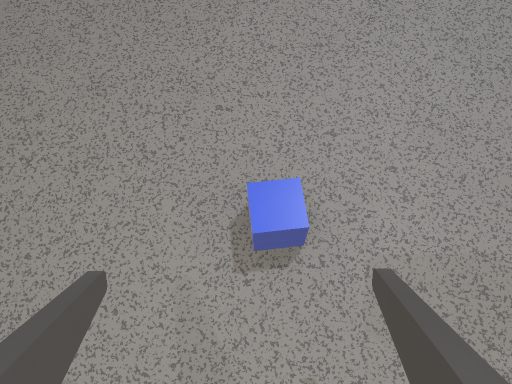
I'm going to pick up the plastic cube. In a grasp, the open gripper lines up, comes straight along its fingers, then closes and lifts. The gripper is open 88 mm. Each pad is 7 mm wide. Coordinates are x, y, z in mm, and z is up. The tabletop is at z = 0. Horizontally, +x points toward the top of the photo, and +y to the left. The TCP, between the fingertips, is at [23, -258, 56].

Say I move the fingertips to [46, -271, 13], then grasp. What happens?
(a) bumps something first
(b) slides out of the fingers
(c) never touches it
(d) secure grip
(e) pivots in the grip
c

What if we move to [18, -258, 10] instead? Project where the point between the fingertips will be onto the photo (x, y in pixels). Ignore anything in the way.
[243, 316]

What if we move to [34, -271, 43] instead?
[277, 257]

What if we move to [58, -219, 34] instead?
[150, 209]

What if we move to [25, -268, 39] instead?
[268, 284]
